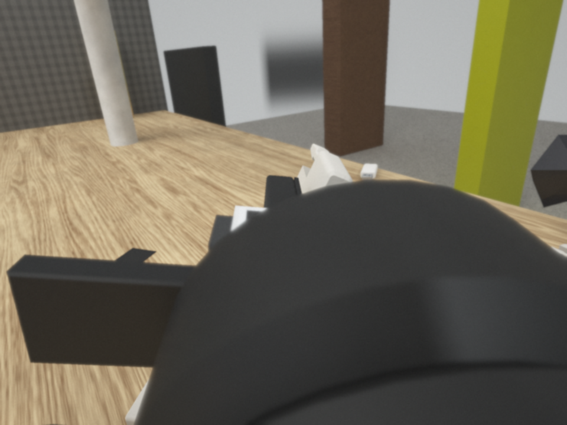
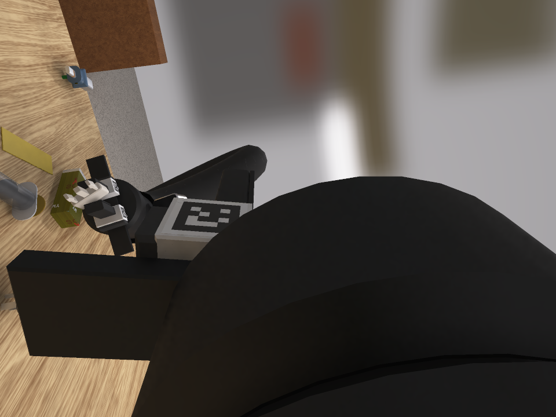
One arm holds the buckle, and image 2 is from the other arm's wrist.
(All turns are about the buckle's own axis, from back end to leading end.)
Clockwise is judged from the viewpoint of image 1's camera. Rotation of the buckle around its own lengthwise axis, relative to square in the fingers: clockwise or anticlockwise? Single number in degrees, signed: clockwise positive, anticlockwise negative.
17.3
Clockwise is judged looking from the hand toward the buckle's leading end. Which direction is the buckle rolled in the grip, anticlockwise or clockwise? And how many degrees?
clockwise, 17.3 deg
